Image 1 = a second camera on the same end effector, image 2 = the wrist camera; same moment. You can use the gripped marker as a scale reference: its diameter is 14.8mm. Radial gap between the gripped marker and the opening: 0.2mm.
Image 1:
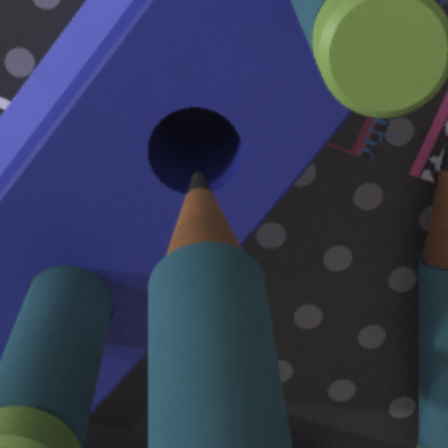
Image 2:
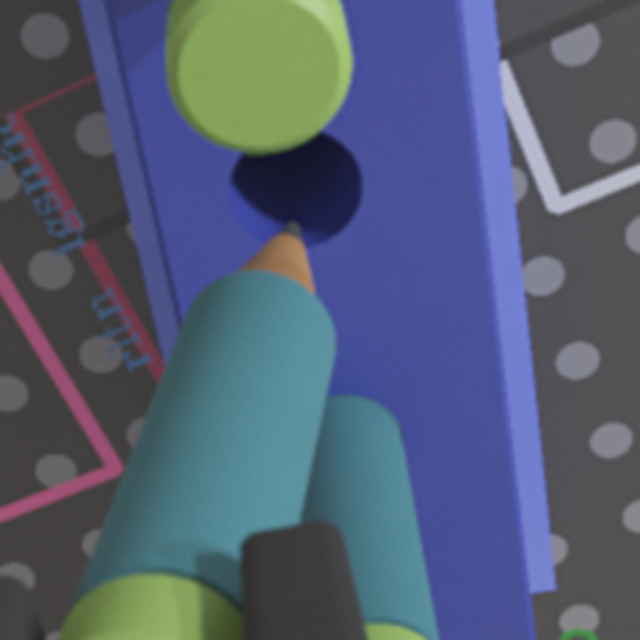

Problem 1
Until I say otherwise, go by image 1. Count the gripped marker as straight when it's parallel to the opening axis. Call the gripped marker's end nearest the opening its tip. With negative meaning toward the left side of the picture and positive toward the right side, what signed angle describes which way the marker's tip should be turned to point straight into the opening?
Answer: +4°
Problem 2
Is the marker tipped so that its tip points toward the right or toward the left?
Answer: Its tip points toward the left.
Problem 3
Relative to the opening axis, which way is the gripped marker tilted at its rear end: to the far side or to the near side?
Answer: Far side
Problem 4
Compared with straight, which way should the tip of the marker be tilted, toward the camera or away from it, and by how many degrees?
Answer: Away from the camera, 10°
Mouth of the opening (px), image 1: x=194, y=151
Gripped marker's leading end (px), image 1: x=197, y=176
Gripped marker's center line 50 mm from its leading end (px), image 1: x=216, y=406
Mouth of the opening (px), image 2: x=295, y=189
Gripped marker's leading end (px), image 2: x=292, y=228
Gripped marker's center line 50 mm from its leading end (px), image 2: x=224, y=454
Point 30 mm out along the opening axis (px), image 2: x=312, y=323
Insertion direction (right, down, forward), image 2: [0.01, -0.55, 0.83]
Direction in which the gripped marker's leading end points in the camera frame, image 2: [0.18, -0.47, 0.86]
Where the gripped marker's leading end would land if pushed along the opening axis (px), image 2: x=287, y=190
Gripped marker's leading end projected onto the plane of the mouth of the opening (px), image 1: x=198, y=155
